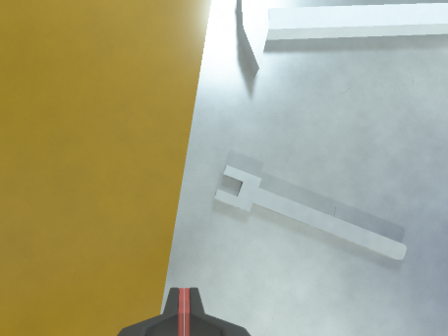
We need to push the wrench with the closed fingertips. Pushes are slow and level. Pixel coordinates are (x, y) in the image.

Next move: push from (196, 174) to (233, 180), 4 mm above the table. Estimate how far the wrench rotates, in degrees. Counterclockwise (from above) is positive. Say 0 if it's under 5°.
0
